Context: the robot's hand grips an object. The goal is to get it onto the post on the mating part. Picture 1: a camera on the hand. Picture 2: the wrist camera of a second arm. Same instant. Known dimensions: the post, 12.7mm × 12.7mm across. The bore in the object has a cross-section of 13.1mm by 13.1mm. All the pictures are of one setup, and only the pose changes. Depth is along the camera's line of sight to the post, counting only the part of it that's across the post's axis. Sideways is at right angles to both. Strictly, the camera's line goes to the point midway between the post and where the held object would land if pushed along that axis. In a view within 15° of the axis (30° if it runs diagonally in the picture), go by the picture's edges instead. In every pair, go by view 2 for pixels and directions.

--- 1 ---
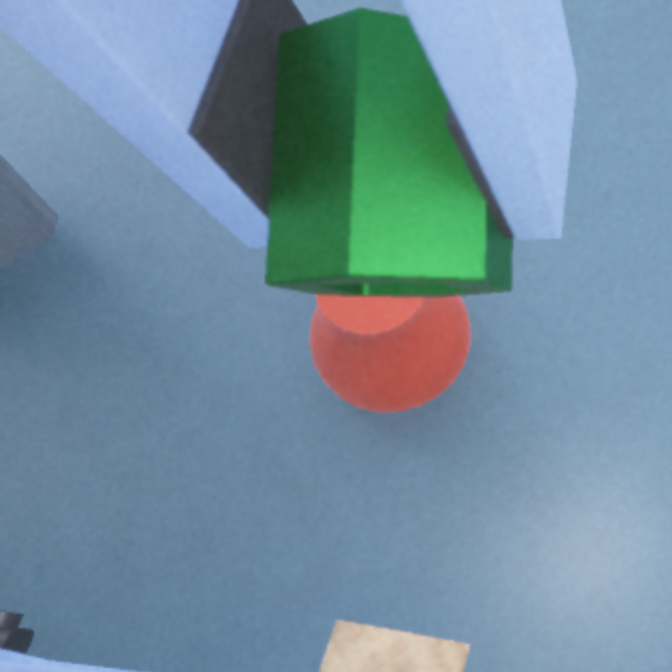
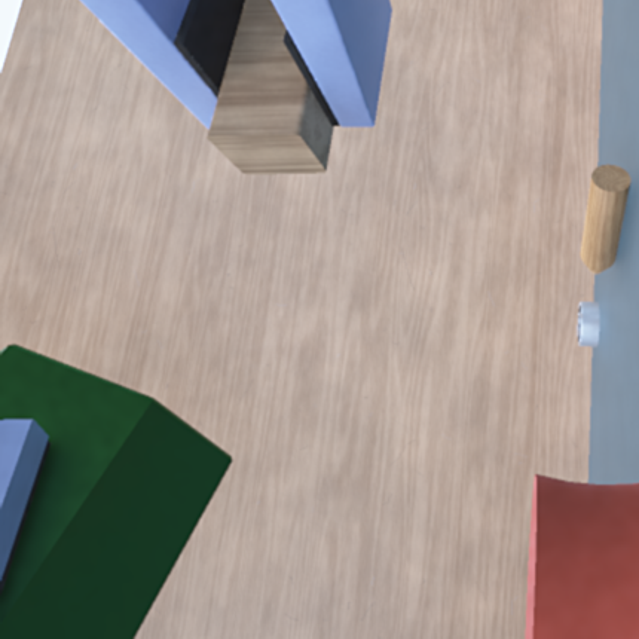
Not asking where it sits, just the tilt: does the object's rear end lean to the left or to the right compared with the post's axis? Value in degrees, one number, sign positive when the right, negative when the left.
-21

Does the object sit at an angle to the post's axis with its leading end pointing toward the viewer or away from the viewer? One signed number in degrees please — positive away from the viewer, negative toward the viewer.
7

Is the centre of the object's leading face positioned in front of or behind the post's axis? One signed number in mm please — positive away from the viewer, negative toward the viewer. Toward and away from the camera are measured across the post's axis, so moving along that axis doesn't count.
-8.2

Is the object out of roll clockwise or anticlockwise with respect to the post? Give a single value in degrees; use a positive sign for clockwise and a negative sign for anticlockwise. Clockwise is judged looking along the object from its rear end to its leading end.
16

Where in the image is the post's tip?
(269, 155)

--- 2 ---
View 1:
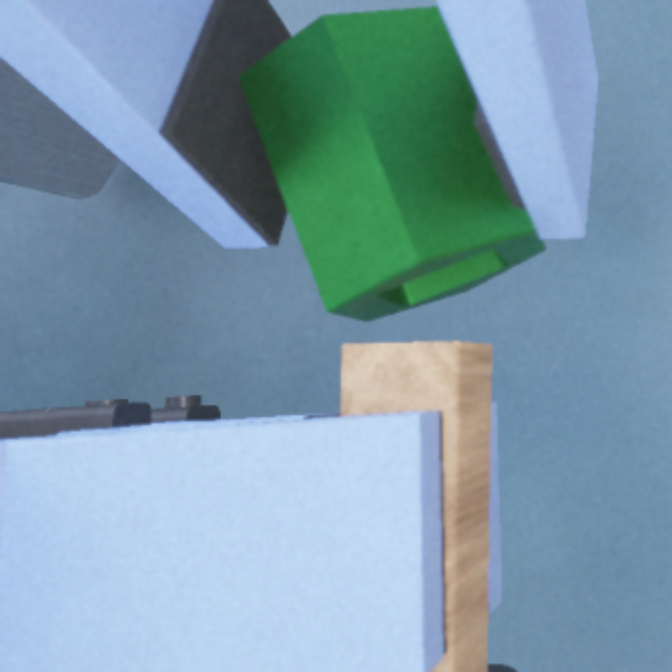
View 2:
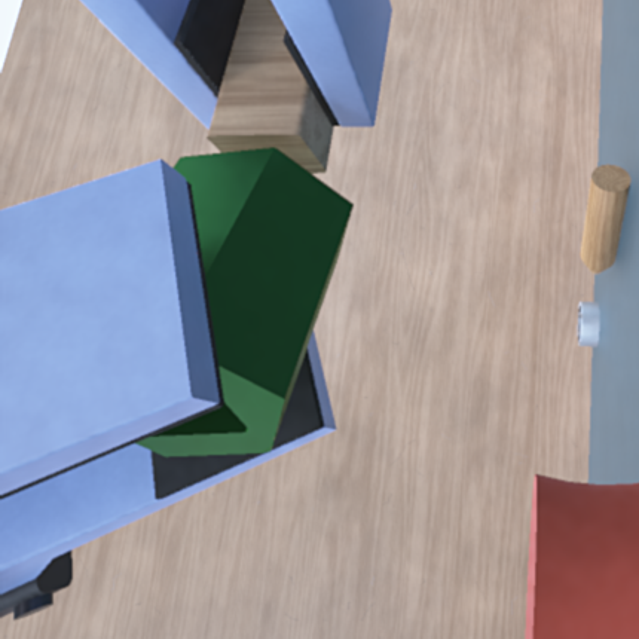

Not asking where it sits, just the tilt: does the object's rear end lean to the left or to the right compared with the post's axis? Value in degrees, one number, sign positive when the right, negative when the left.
-11

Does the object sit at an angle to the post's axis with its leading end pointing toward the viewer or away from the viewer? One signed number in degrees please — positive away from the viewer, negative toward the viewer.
19

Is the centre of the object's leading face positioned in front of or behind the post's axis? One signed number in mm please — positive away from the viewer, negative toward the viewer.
2.6

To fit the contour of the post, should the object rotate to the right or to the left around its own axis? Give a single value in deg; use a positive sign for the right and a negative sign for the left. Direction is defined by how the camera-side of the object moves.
8

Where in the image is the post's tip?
(269, 155)
